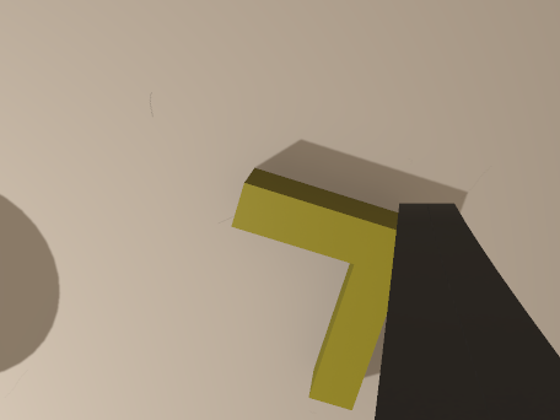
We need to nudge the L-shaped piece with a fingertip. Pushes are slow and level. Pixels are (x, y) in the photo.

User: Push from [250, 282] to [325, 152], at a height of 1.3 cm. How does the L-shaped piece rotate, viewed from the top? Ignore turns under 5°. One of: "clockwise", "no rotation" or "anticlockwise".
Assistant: clockwise
